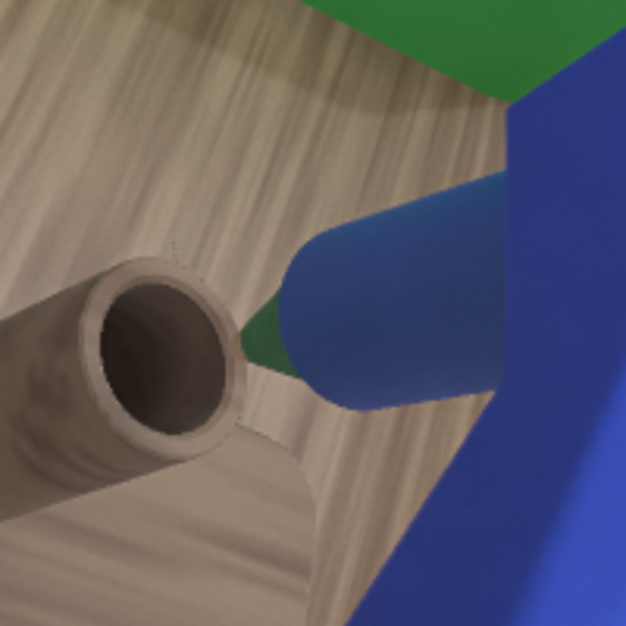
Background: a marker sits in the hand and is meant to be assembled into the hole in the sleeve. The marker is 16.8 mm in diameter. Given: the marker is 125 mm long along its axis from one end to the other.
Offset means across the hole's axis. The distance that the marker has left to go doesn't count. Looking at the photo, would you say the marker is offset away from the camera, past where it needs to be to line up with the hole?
No

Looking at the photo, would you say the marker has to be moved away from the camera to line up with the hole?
Yes

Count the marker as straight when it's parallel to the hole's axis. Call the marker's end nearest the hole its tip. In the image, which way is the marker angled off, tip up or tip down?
Tip up

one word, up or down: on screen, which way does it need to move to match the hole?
up

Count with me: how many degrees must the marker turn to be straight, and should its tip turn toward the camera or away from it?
14 degrees, toward the camera.
